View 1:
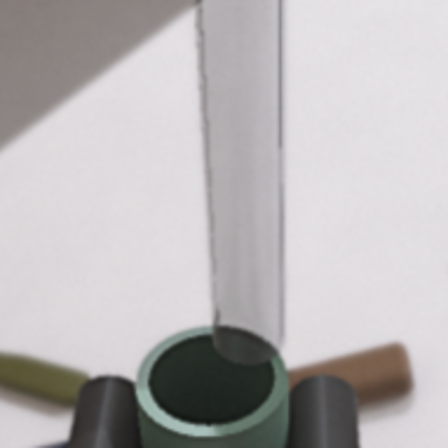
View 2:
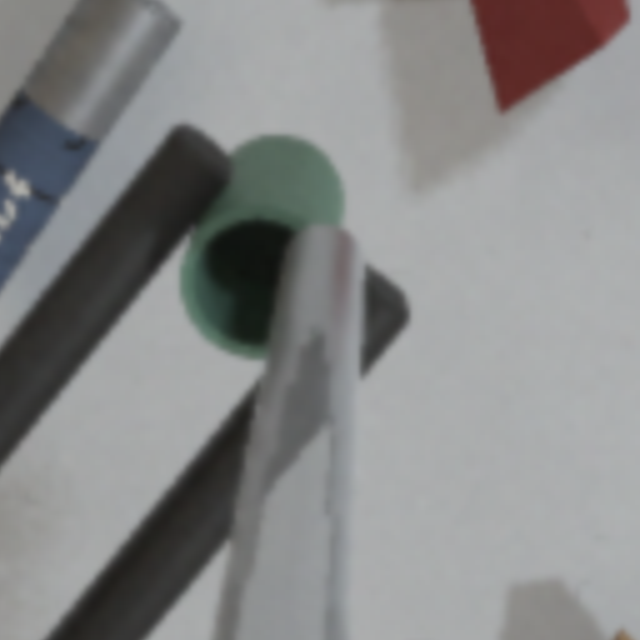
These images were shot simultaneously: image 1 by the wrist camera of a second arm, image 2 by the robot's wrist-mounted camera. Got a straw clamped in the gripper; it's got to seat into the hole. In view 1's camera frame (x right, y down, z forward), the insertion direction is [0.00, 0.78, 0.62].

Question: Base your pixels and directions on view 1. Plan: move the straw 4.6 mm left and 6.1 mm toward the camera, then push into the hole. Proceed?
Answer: Yes. It's already straight, so go ahead.
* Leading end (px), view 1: [249, 337]
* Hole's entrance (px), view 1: [211, 377]
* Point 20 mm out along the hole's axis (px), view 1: [203, 240]
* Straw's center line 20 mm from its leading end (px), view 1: [246, 202]
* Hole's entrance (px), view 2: [258, 283]
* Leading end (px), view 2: [324, 262]
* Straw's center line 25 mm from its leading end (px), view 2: [318, 318]
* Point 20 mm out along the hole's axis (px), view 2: [248, 328]
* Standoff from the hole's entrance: 0.1 mm
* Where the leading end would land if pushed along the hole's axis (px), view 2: [324, 262]
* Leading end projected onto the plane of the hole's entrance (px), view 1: [249, 338]
